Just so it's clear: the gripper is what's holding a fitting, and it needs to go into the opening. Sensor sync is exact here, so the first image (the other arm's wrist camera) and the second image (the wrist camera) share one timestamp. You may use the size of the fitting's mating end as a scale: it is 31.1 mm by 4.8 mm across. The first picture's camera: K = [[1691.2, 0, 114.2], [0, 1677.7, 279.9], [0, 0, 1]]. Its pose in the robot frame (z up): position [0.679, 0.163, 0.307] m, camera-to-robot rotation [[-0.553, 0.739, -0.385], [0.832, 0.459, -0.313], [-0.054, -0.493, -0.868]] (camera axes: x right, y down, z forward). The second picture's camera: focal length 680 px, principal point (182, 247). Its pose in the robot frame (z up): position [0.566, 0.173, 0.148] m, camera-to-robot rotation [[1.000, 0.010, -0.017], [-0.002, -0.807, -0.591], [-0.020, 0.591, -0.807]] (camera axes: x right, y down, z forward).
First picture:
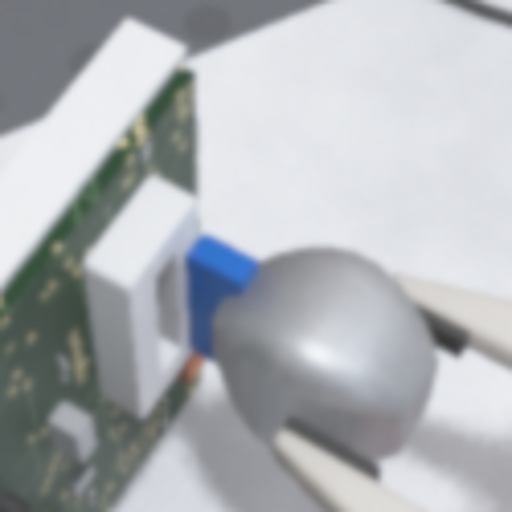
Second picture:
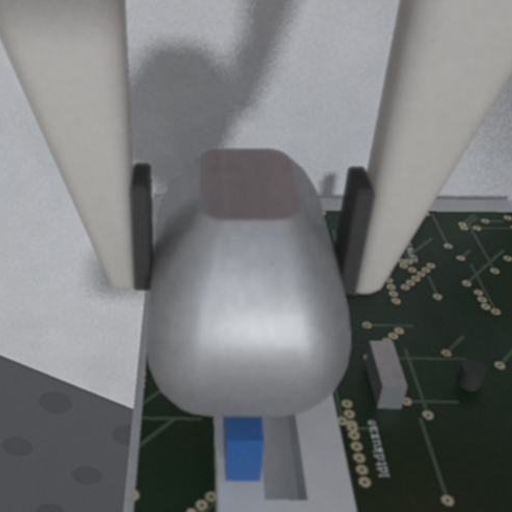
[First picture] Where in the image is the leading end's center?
(194, 293)
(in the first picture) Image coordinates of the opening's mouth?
(168, 315)
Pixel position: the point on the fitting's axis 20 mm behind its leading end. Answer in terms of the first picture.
(307, 351)
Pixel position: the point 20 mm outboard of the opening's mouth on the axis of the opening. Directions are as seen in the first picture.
(280, 377)
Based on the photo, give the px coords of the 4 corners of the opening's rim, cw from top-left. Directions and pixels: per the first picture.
(176, 249), (180, 348), (161, 375), (155, 278)
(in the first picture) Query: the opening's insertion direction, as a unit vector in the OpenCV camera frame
[-0.83, -0.46, 0.31]
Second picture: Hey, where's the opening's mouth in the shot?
(275, 407)
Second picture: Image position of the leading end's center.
(237, 397)
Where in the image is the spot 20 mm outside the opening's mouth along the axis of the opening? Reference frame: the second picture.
(287, 309)
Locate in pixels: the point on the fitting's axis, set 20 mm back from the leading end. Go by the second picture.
(241, 299)
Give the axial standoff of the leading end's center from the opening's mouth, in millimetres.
1.0
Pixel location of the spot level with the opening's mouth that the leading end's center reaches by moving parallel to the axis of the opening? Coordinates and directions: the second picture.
(236, 401)
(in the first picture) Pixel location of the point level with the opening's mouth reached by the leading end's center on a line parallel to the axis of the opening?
(189, 290)
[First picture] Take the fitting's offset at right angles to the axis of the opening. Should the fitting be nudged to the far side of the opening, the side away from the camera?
No
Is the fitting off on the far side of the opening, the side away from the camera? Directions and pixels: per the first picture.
Yes
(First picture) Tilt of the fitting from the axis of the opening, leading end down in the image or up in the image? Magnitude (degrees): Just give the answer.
0.9 degrees down
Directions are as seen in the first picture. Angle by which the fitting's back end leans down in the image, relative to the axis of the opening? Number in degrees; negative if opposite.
-0.9
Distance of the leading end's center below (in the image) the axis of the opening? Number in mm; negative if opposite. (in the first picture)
-5.0
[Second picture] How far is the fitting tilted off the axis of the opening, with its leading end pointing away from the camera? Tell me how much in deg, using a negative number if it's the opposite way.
0.6
